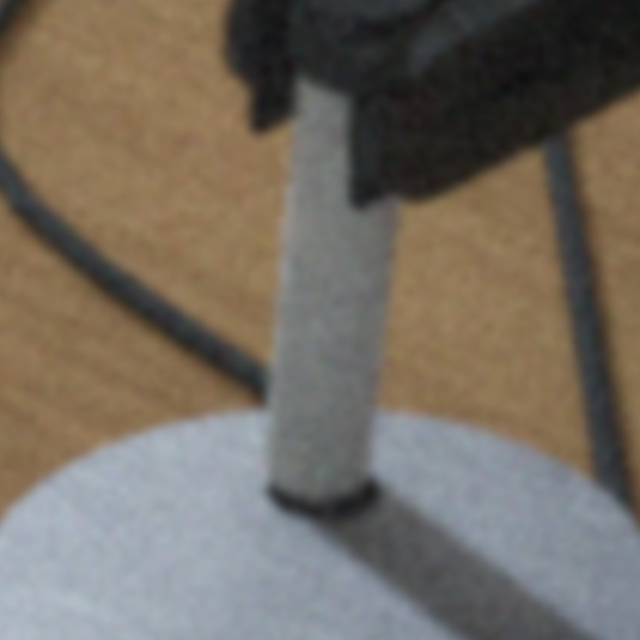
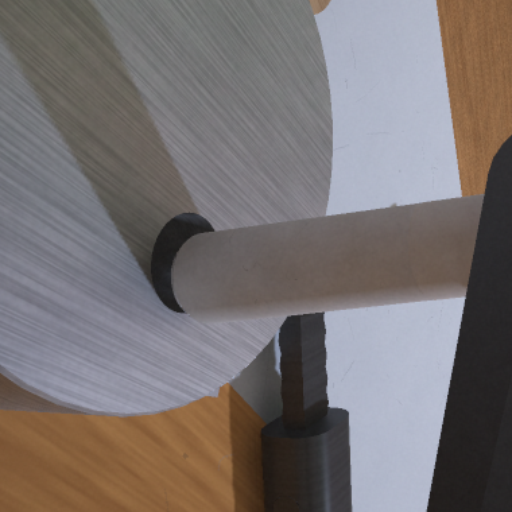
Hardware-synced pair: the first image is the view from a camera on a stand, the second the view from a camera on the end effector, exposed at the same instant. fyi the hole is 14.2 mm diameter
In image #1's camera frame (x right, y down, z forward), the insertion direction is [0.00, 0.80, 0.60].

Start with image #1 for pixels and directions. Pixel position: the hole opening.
(323, 490)
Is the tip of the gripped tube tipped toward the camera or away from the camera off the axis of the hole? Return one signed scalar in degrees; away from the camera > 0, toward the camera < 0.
8.5
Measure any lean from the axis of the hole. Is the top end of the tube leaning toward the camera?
Yes
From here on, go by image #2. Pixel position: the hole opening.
(188, 262)
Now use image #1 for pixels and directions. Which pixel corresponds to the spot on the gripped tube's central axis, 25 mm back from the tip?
(333, 307)
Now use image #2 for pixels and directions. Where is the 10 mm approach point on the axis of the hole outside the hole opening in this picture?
(254, 264)
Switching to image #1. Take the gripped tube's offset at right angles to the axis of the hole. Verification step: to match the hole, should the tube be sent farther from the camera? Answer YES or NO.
NO
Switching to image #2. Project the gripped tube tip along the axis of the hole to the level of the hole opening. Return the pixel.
(193, 278)
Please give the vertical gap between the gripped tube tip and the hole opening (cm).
0.2
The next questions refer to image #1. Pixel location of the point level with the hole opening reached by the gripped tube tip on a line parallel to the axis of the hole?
(316, 480)
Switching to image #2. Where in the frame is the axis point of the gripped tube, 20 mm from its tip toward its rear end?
(329, 263)
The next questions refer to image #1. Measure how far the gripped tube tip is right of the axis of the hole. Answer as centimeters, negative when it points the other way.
-0.1
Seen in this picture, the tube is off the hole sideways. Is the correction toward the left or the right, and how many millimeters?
Toward the right, 1 mm
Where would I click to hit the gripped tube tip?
(316, 469)
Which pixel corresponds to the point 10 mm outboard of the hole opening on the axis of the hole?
(324, 420)
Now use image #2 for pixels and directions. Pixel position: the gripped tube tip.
(203, 278)
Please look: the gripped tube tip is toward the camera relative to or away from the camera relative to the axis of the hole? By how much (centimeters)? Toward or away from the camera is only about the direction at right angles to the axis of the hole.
0.1 cm away
